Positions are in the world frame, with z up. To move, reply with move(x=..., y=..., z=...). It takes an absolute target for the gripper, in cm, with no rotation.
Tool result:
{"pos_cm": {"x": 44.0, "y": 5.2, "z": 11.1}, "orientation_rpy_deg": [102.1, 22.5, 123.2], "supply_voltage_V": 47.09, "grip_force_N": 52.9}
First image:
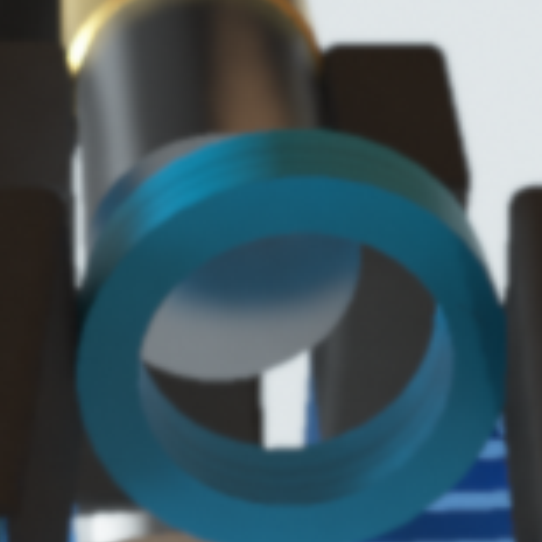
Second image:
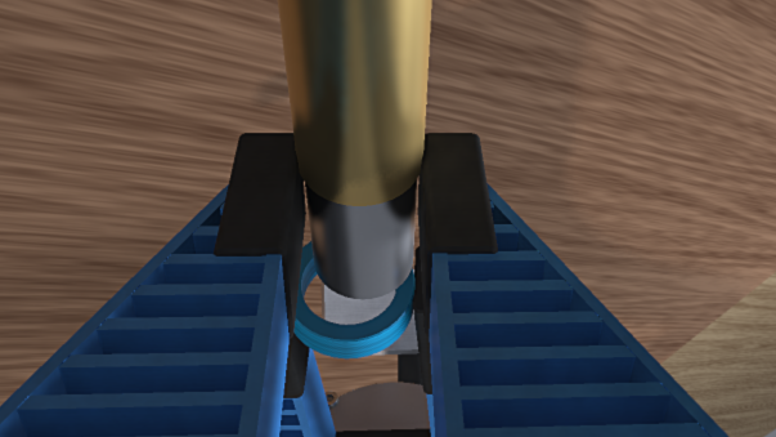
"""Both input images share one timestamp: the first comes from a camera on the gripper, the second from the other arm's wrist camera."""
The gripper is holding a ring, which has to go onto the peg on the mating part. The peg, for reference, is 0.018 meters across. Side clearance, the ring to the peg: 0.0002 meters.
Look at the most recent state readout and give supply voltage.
47.09 V
